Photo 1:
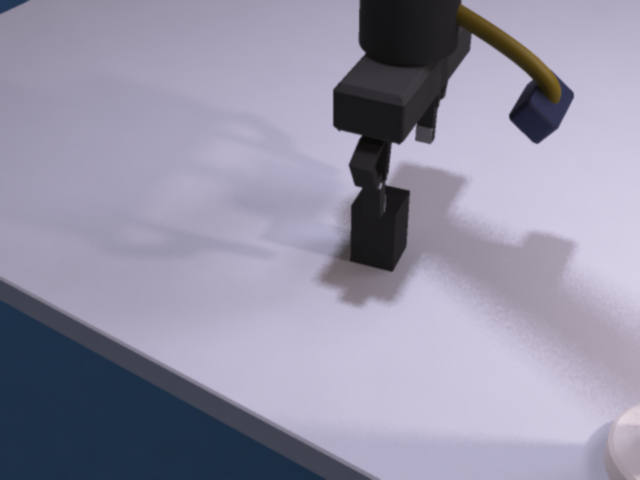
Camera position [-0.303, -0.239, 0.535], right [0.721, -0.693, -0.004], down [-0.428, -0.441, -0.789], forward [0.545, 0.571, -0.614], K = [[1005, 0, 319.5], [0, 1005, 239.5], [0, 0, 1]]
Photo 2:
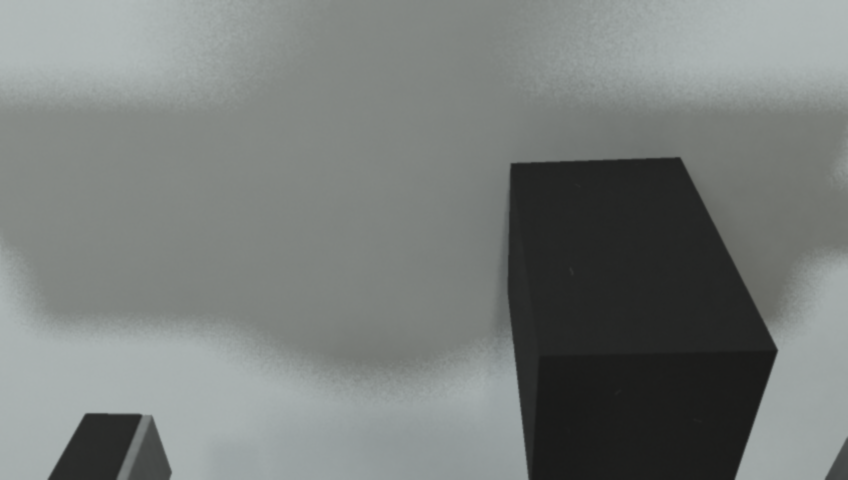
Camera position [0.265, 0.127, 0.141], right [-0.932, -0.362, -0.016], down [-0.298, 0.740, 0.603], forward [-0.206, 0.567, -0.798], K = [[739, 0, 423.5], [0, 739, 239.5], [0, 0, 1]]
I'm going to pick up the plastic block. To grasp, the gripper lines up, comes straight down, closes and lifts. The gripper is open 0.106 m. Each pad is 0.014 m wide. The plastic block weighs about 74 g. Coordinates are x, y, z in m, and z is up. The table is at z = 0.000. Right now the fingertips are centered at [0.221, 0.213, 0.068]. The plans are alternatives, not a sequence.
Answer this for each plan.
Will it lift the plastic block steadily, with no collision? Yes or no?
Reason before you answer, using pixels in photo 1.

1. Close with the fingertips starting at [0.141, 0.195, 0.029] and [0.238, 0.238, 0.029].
Open fingertips: [347, 262] and [389, 191]
Their height above the table: 0.029 m
Way in: clear.
The fingers overlap it by 0.029 m from their tips.
Width at the pads: 0.036 m
Once gripped, the pads press on it head-on.
Weight: about 74 g
Center of mass: [379, 226], 0.008 m horizontally from the middle of where it's gripped
The pads can hold that.
Answer: Yes

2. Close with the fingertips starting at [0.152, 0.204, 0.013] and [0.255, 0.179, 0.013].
Open fingertips: [348, 266] and [454, 227]
Their height above the table: 0.013 m
Way in: clear.
The fingers overlap it by 0.046 m from their tips.
They meet a corner or a slope.
That's too steep for friction to hold.
Answer: No

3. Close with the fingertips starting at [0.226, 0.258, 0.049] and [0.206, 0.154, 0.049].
Open fingertips: [364, 168] and [441, 230]
Their height above the table: 0.049 m
Way in: clear.
The fingers overlap it by 0.009 m from their tips.
They meet a corner or a slope.
That's too steep for friction to hold.
Answer: No

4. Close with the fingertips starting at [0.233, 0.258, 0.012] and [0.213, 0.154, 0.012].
Open fingertips: [369, 199] and [444, 262]
Their height above the table: 0.012 m
Way in: clear.
The fingers overlap it by 0.046 m from their tips.
They only catch its edge, so the first finger pushes it aside.
Answer: No

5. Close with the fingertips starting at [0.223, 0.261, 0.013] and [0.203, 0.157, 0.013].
Open fingertips: [359, 202] and [433, 266]
Their height above the table: 0.013 m
Way in: clear.
The fingers overlap it by 0.046 m from their tips.
They meet a corner or a slope.
That's too steep for friction to hold.
Answer: No
